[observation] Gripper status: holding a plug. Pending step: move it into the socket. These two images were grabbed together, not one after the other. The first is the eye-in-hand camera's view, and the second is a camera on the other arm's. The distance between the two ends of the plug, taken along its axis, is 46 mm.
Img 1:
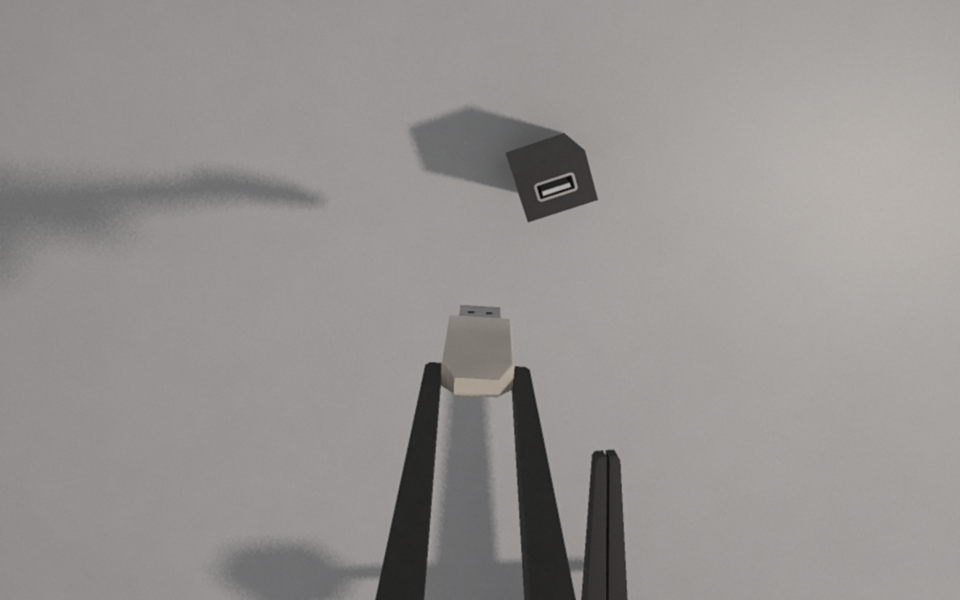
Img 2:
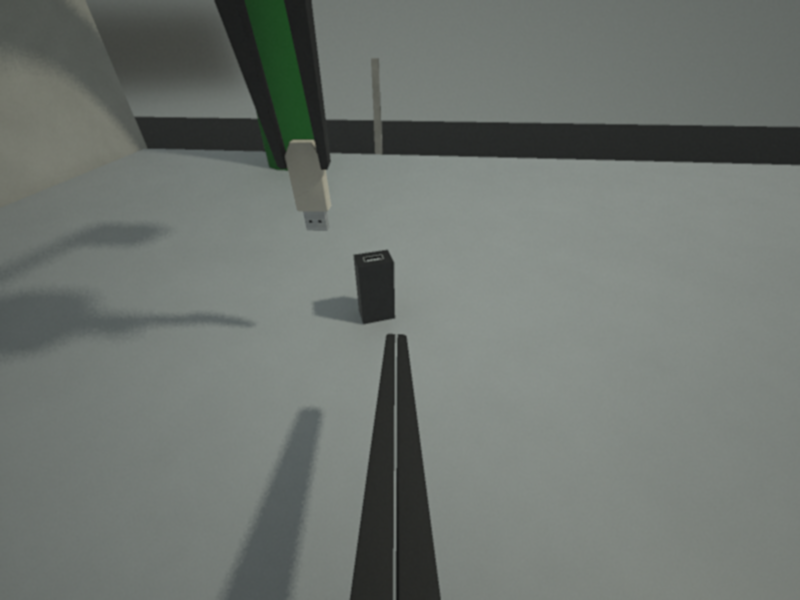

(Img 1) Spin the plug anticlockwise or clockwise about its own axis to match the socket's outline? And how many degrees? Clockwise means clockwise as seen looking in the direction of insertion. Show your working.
Across its leading end, its midline runs from [459, 311] to [499, 313]
Matched to the socket, that would run from [460, 318] to [499, 306]
So it's rolled about 22° clockwise
Answer: 22 deg anticlockwise

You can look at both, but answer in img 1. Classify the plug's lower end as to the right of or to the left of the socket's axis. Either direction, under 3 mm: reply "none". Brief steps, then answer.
Leading end at [479, 312], socket at [555, 187]
Gap along the axis ≈ 37.0 mm
Pushed straight in, it lands at [478, 273]
Its miss has a component of 95.8 px to the left
Scale that way ≈ 2.9 px/mm
Offset = 95.8 / 2.9 = 33.0 mm
Answer: left

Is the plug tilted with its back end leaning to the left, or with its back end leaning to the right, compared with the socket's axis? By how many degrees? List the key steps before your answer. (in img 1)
Leading end at [479, 312]
30 mm back along its center line: [478, 356]
If it were straight, that would be at [481, 356]
The difference has a component of 3.0 px to the left
At about 3.89 px/mm, that's 3.0 / 3.89 = 0.8 mm
Its back end leans asin(0.8 / 30) = 2° that way, so its leading end points to the right
Answer: 2 deg left

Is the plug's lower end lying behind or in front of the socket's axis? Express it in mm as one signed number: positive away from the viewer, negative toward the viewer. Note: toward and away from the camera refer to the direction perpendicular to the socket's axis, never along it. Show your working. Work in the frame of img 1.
Img 1: leading end at [479, 312], socket at [555, 187]
Img 2: leading end at [318, 229], socket at [373, 258]
Let g be the gap along the axis, d the offset away from img 1's camera, and s the offset to the right in img 1
s ≈ -33.0 mm
In img 1 it looks 18.8 mm out along the axis: 0.23 g + 0.92 d + 0.32 s = 18.8
In img 2 it looks 17.8 mm out along the axis: 0.86 g - 0.51 d + 0.07 s = 17.8
Solving: g = 36.8 mm, d = 22.7 mm
Answer: 22.7

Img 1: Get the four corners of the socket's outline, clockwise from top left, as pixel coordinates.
[536, 186], [571, 174], [575, 188], [540, 199]

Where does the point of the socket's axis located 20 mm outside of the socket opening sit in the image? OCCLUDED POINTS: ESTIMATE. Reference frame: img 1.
[563, 199]

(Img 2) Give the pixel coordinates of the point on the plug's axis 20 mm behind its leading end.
[311, 194]

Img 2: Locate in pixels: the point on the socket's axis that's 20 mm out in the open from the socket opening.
[371, 231]

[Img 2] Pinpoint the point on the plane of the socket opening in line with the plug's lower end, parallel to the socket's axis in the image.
[326, 283]

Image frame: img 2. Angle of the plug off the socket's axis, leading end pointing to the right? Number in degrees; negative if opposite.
1

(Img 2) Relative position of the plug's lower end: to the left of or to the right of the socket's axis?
left

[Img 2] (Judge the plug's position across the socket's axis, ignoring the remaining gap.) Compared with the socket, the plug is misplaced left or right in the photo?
Left

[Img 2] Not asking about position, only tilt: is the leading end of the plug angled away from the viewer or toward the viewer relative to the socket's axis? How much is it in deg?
0 deg
